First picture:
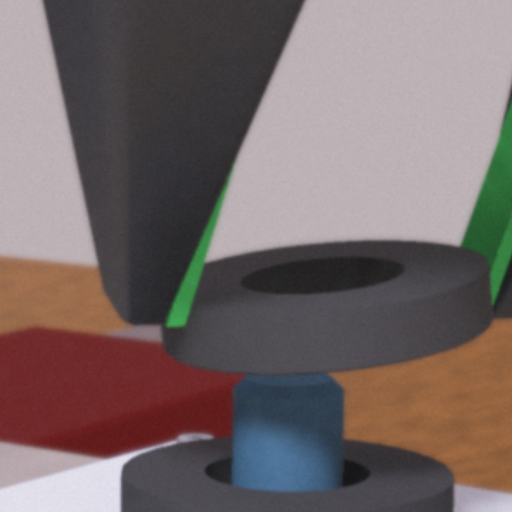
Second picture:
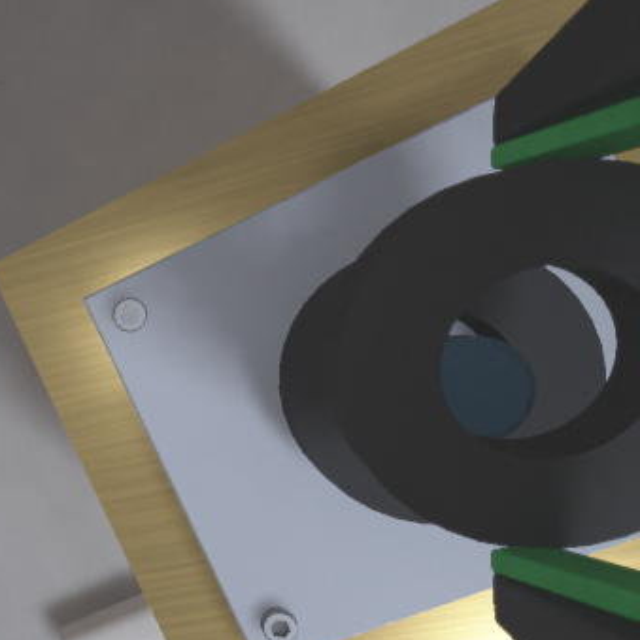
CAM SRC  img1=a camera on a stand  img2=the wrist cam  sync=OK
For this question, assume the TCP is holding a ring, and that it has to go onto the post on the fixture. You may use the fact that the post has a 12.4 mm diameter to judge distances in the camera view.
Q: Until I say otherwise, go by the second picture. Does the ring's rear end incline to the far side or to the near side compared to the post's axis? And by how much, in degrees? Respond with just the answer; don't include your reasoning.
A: Far side, 1°
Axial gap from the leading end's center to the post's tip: 5 mm
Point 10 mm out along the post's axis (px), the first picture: [290, 288]
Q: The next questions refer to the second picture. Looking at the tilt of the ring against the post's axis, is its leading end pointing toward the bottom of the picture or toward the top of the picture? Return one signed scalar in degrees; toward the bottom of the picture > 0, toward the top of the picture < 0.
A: -7
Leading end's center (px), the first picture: [327, 331]
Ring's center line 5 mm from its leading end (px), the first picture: [324, 287]
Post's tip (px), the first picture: [289, 377]
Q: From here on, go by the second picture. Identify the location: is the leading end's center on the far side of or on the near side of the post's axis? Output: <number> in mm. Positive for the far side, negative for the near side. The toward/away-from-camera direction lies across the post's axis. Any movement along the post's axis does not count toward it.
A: 0
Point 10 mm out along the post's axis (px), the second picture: [531, 402]
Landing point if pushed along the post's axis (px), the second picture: [488, 351]
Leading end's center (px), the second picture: [512, 353]
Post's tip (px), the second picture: [480, 391]
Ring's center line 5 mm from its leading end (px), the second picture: [540, 361]
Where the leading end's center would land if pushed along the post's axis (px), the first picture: [327, 375]
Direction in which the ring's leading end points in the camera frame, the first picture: [0.09, 0.99, 0.09]
